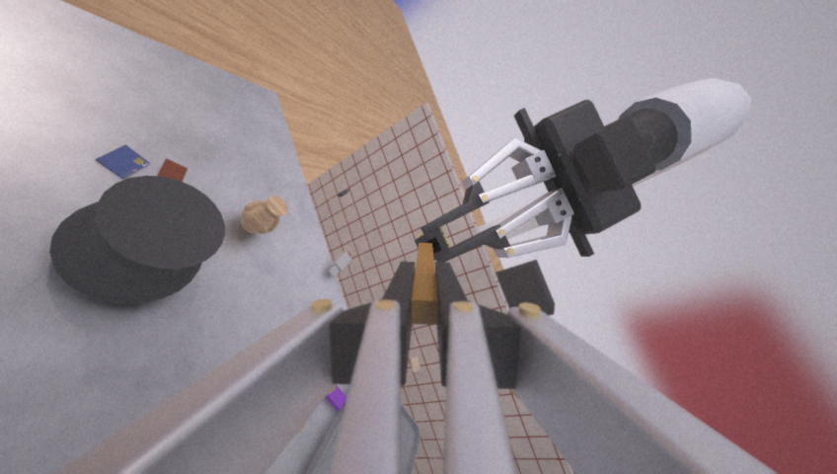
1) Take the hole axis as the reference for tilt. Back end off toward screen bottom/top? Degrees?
Toward screen bottom, 8°
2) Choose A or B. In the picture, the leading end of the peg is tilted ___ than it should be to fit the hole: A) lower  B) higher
B
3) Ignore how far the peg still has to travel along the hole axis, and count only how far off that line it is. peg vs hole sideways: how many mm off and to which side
4.0 mm, left
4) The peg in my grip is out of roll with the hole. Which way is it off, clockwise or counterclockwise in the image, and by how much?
Clockwise, by 27°.
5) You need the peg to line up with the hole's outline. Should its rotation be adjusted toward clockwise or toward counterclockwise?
It should be adjusted toward counterclockwise.
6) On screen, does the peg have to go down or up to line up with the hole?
Up
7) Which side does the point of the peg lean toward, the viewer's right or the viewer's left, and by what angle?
The viewer's left, 3°
